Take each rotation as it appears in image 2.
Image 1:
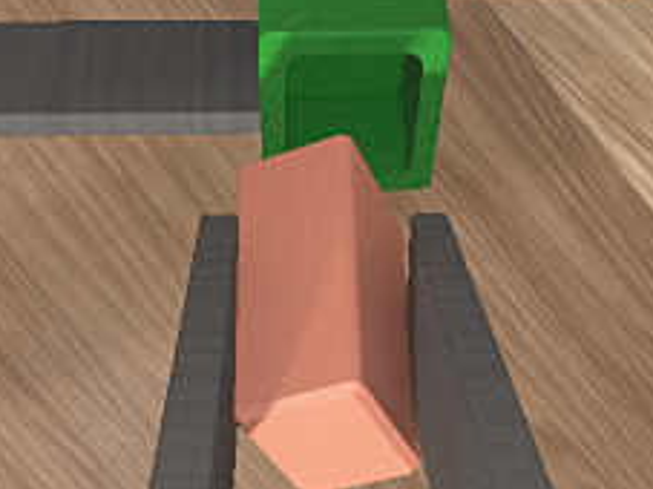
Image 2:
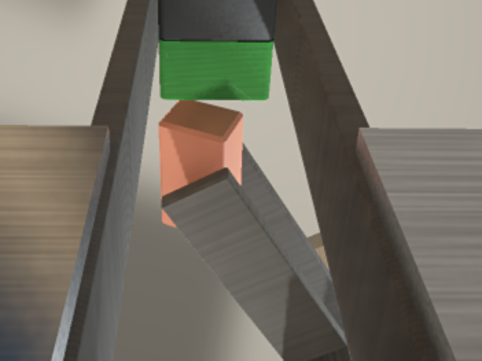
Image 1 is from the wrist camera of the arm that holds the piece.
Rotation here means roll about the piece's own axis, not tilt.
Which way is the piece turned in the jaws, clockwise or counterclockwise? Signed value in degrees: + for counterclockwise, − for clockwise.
-25

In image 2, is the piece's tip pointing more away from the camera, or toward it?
Toward
